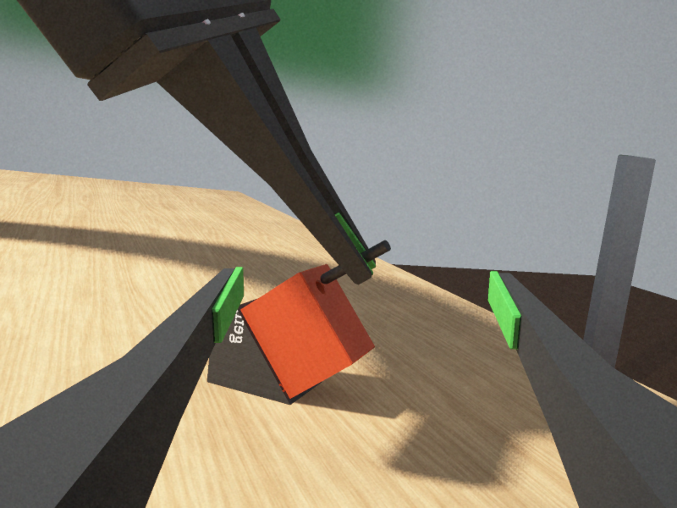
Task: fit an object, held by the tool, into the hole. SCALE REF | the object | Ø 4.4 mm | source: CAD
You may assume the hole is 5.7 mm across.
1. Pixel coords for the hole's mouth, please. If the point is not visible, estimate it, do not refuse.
[321, 287]
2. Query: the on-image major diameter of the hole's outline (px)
15 px
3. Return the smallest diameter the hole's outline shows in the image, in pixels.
6 px
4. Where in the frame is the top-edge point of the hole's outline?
[317, 281]
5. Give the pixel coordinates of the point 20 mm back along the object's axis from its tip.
[360, 259]
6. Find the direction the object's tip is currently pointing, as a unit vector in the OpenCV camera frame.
[-0.75, 0.42, 0.51]
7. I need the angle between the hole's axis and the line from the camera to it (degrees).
66°
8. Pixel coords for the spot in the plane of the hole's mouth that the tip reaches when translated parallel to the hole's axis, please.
[317, 283]
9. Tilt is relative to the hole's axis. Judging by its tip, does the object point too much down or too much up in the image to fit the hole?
up
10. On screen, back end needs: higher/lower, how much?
Higher, 3°
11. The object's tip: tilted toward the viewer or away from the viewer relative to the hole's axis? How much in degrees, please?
Away, 9°
